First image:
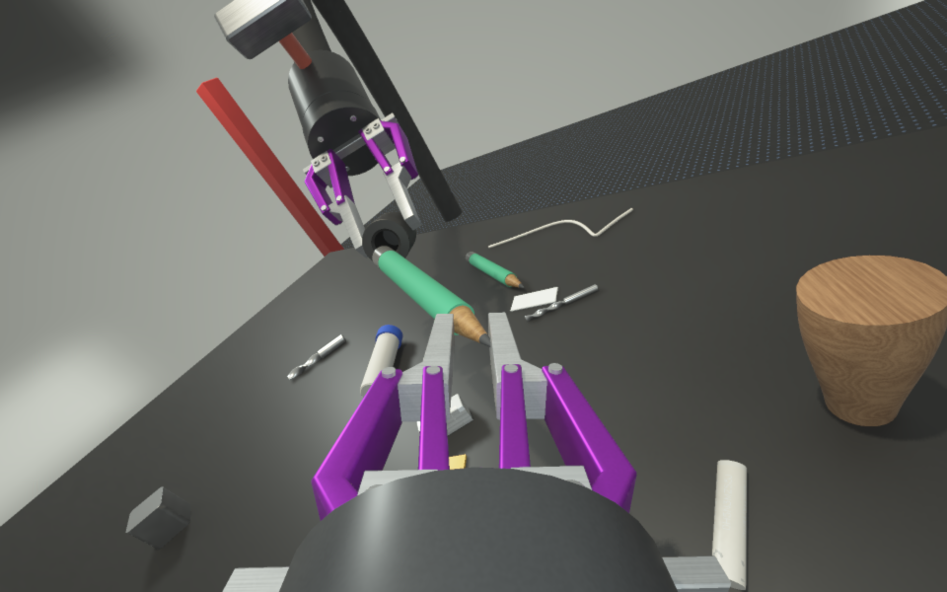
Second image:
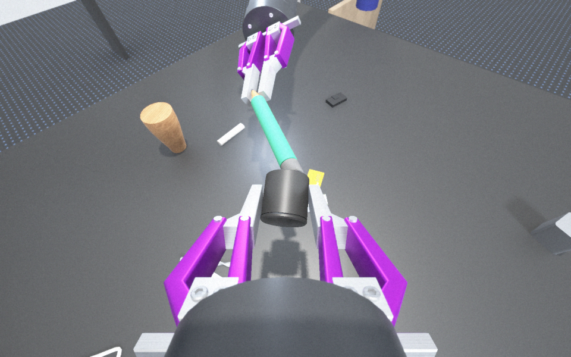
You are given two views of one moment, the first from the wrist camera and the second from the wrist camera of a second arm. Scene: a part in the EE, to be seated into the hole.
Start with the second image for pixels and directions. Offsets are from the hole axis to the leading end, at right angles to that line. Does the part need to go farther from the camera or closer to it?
Closer to the camera, by 6.9 mm.
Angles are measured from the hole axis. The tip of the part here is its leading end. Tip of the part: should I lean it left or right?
Left.
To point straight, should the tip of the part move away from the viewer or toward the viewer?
away
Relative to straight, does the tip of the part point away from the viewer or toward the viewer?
toward
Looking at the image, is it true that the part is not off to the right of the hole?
No
